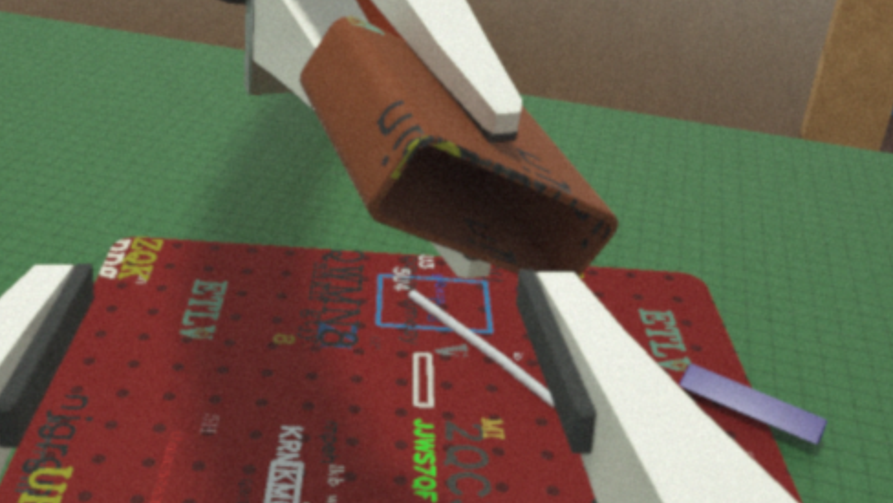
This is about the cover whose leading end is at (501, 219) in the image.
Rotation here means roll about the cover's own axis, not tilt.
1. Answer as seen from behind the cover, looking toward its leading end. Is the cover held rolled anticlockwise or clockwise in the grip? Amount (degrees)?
29 degrees anticlockwise
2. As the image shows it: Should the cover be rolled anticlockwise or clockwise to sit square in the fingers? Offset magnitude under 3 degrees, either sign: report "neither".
Anticlockwise
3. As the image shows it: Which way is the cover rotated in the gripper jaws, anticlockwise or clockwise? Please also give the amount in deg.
29 degrees clockwise
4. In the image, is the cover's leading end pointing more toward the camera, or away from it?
Toward
